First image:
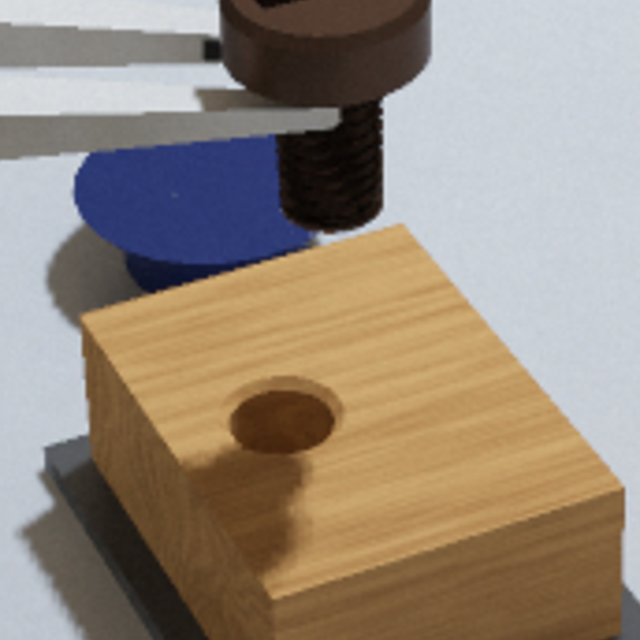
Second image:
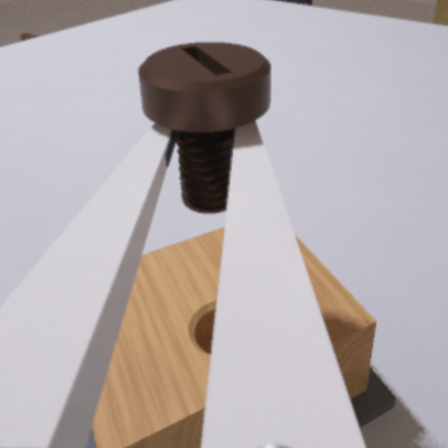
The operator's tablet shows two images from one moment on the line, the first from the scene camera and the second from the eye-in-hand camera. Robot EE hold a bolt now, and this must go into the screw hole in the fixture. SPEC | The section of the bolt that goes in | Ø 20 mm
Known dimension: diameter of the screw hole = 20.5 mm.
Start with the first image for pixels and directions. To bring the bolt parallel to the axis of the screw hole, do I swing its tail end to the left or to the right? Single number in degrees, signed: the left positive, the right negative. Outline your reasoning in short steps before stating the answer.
Leading end at (331, 205)
30 mm back along its center line: (327, 68)
If it were straight, that would be at (327, 68)
The difference has a component of 0.0 px to the left
At about 5.55 px/mm, that's 0.0 / 5.55 = 0.0 mm
Its tail end leans asin(0.0 / 30) = 0° that way
Final answer: 0
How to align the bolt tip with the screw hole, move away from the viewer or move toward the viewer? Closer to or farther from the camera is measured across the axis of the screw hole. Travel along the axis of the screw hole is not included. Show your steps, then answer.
The first image: leading end at (331, 205), screw hole at (281, 414)
The second image: leading end at (211, 197), screw hole at (223, 326)
Let g be the gap along the axis, d the offset away from the first image's camera, and s the offset to the right in the first image
s ≈ 11.1 mm
In the first image it looks 38.3 mm out along the axis: 0.79 g + 0.62 d - 0.01 s = 38.3
In the second image it looks -2.4 mm across the axis (right is positive): -1.0 d - 0.01 s = -2.4
Solving: g = 46.8 mm, d = 2.3 mm
Final answer: Toward
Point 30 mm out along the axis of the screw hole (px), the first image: (275, 288)
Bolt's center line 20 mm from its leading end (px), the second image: (208, 143)
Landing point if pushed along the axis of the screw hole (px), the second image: (216, 302)
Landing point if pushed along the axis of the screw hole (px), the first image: (338, 405)
